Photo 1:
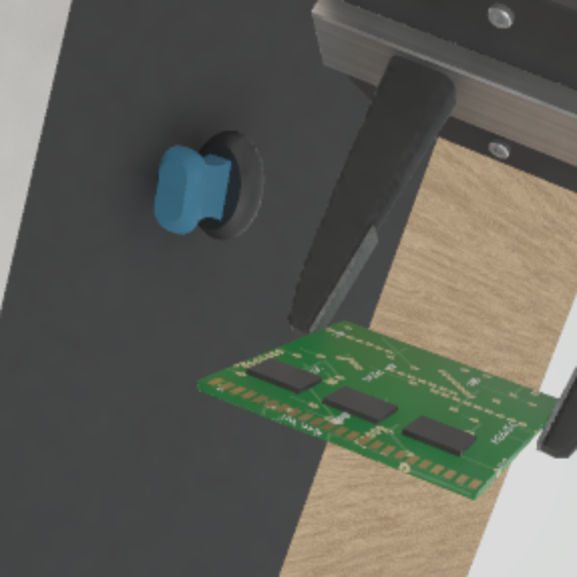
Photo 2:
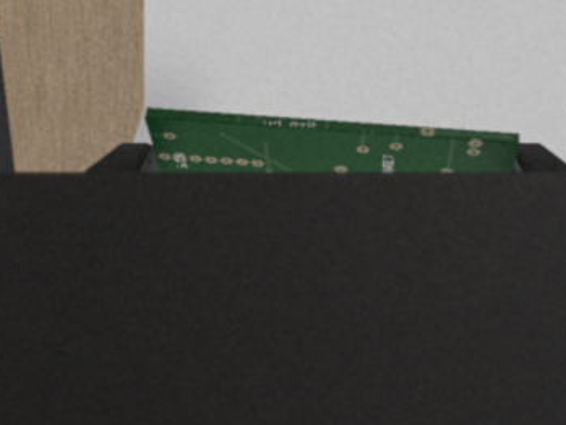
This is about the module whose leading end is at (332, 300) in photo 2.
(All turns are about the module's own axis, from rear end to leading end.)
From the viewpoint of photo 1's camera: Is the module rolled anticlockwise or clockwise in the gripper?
anticlockwise

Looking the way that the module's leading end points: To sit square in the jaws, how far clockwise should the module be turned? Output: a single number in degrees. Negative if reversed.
-4.7

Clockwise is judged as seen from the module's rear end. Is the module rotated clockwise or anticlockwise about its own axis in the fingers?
clockwise

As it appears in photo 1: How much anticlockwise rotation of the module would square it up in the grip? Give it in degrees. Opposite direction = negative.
-4.7
